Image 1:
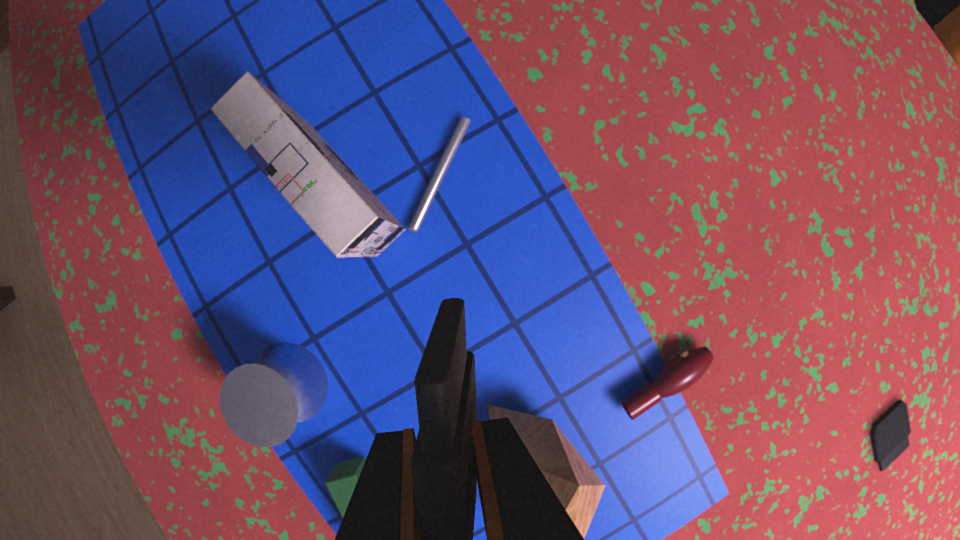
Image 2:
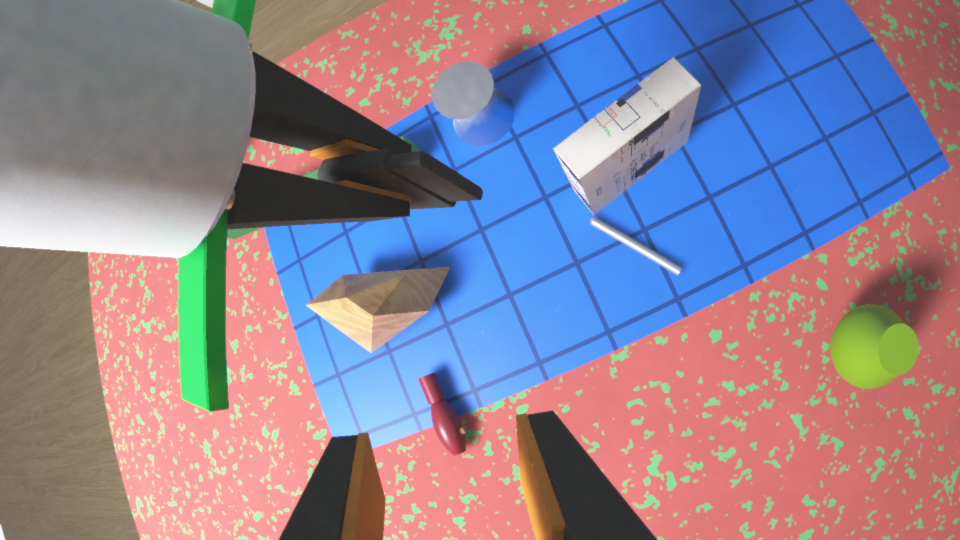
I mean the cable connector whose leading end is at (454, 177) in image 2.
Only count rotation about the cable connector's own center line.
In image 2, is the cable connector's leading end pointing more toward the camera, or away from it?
toward
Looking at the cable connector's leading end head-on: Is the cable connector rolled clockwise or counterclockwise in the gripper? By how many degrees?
8° clockwise
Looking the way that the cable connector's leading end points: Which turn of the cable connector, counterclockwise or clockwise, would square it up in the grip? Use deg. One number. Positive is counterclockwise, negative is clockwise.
-8
